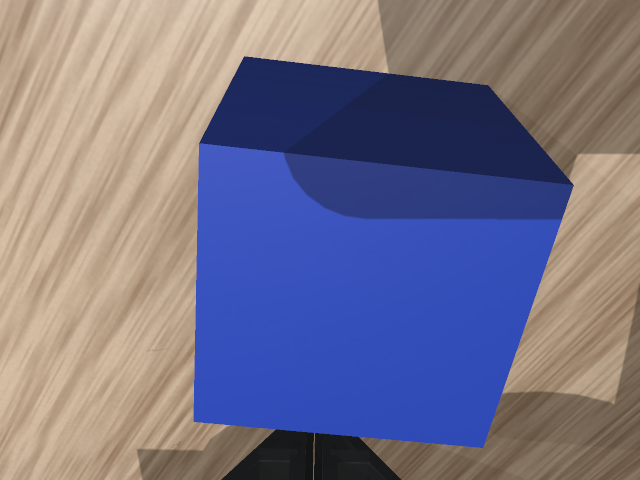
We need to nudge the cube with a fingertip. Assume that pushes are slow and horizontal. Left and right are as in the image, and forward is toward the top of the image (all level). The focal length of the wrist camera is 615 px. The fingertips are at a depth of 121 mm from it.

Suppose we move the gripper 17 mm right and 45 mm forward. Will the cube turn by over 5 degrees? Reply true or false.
true

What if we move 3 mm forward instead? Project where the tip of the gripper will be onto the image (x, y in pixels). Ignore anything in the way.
[314, 422]
